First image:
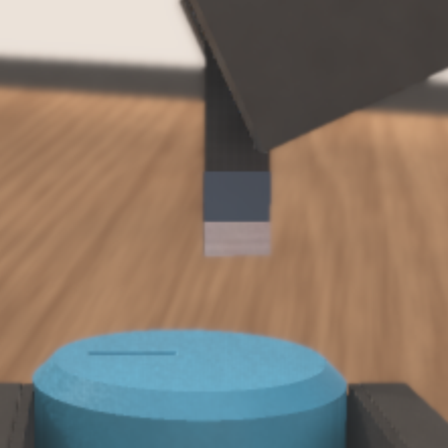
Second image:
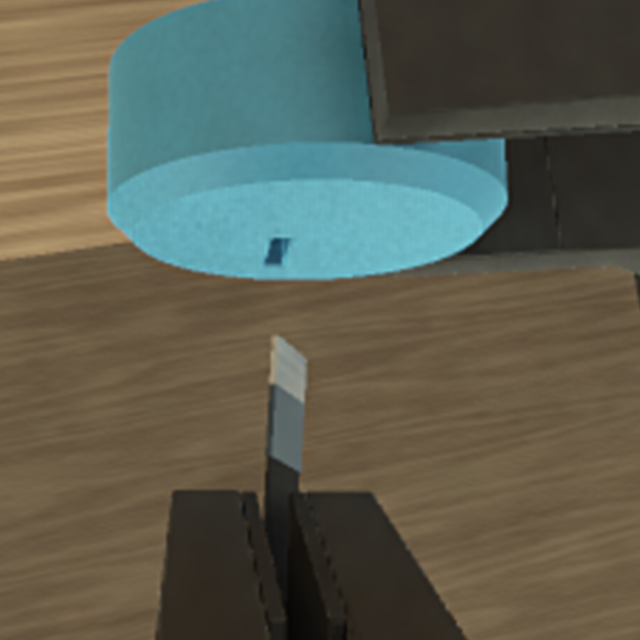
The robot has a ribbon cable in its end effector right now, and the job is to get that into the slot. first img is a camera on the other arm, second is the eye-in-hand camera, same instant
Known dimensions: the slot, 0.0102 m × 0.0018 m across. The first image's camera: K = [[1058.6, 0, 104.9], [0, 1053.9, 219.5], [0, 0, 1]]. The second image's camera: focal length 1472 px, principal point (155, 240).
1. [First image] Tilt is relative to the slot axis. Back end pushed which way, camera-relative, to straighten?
Toward the camera.
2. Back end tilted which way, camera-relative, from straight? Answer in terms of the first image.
Away from the camera.
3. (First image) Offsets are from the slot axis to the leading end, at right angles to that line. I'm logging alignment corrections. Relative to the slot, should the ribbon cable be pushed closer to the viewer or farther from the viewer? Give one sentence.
It should be pushed closer to the viewer.
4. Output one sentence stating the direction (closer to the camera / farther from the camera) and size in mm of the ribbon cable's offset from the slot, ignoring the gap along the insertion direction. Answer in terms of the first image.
The ribbon cable is 1.3 mm farther from the camera.
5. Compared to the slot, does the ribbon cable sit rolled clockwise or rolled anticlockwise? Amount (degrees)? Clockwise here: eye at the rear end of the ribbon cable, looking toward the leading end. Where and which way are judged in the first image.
22° anticlockwise
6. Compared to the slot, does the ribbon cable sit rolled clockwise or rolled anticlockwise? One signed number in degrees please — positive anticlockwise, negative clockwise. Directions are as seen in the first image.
22
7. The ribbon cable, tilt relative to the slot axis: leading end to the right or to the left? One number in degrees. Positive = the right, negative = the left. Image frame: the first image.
0
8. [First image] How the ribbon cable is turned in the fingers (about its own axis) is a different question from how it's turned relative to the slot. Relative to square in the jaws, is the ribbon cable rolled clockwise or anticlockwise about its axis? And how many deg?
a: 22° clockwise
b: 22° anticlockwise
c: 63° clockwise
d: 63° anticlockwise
b
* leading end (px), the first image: (237, 255)
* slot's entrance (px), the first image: (133, 353)
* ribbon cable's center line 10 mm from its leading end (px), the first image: (237, 171)
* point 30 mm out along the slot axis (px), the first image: (134, 101)
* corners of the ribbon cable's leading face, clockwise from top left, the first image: (202, 256), (268, 254), (270, 254), (204, 256)
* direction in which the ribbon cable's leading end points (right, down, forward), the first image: [0.00, 1.00, 0.02]
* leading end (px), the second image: (290, 347)
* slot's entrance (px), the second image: (277, 254)
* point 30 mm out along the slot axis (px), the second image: (282, 574)
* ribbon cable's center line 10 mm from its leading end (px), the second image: (283, 464)
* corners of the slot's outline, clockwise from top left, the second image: (272, 239), (292, 239), (281, 268), (263, 267)
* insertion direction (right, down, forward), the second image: [0.01, -0.96, 0.28]
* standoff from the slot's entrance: 11.8 mm
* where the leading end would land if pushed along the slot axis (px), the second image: (287, 216)
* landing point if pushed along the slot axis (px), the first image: (235, 352)
